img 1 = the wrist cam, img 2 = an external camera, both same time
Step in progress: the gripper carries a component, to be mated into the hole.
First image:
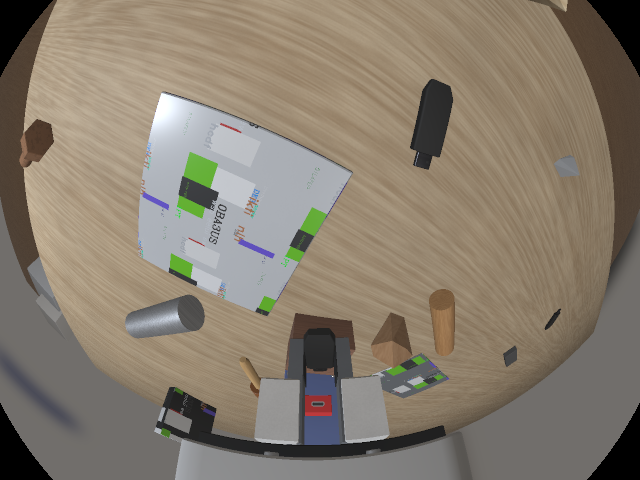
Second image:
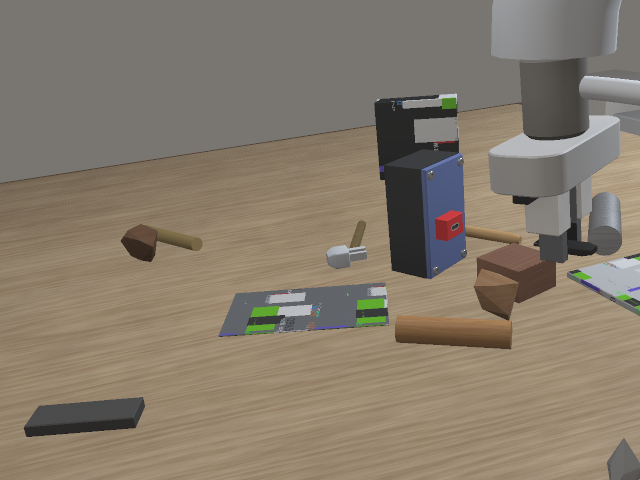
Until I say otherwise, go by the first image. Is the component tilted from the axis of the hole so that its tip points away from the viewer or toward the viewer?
Away
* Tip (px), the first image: [320, 369]
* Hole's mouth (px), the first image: [317, 403]
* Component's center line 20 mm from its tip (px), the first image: [319, 354]
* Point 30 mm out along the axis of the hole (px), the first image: [317, 392]
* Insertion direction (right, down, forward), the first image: [0.01, 0.86, 0.51]
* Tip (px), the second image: [535, 242]
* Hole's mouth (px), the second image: [455, 226]
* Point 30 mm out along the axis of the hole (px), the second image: [490, 232]
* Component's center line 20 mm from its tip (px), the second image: [563, 246]
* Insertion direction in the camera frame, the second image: [-0.74, -0.16, 0.66]
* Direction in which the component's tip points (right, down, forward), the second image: [-0.73, -0.12, 0.67]
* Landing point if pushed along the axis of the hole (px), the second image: [453, 228]
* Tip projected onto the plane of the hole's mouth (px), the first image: [320, 403]
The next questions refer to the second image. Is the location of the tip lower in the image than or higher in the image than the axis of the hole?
Lower
